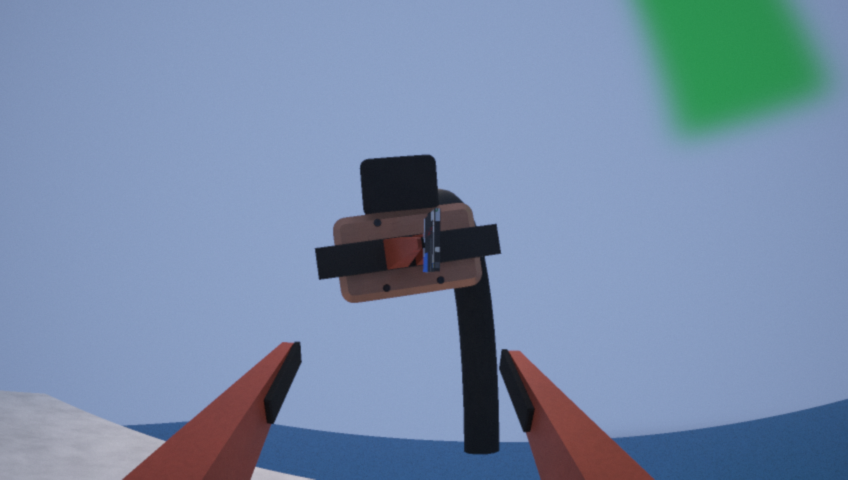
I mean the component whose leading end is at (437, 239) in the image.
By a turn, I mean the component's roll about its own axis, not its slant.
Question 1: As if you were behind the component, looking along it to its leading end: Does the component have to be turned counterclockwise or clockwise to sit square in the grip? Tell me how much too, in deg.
9 degrees clockwise
